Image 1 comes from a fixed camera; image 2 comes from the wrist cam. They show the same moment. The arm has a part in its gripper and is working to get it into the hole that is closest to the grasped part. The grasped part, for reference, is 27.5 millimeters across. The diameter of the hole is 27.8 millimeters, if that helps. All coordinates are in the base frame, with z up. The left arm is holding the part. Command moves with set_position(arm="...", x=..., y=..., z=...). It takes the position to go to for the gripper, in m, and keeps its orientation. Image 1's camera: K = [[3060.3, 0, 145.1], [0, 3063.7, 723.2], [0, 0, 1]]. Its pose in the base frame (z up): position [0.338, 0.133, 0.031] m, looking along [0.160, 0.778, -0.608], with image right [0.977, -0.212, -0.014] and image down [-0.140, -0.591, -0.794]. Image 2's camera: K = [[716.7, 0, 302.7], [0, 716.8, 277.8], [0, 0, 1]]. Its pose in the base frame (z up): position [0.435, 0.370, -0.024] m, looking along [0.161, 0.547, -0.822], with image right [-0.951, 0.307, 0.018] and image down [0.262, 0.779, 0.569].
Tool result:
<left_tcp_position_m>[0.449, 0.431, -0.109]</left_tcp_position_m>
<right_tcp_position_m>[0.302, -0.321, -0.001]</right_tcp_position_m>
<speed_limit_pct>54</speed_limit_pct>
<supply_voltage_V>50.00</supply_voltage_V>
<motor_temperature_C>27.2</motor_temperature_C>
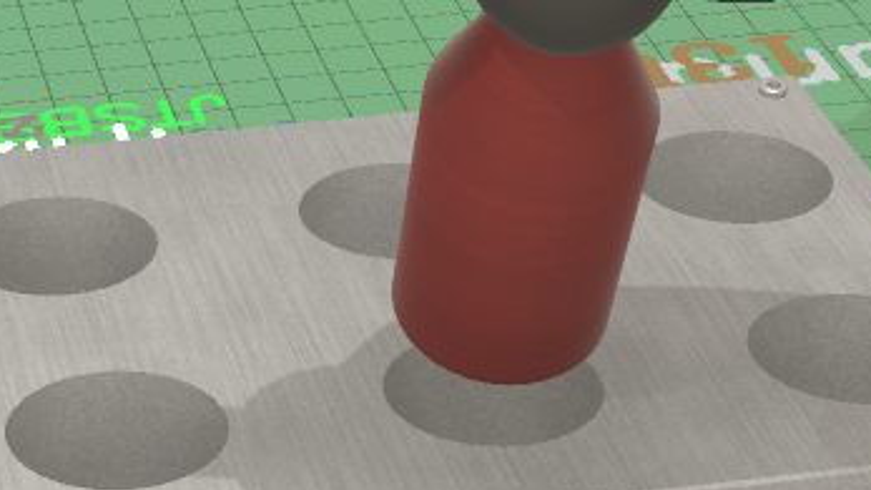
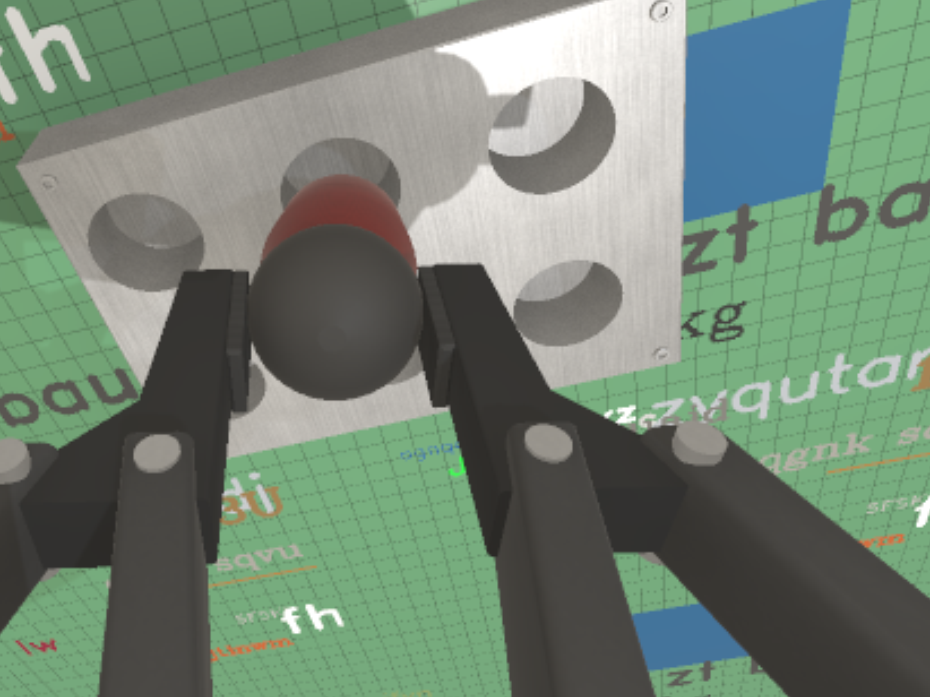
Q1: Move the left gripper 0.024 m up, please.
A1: set_position(arm="left", x=0.449, y=0.431, z=-0.085)
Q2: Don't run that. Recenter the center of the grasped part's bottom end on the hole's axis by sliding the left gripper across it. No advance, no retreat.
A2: set_position(arm="left", x=0.447, y=0.426, z=-0.109)
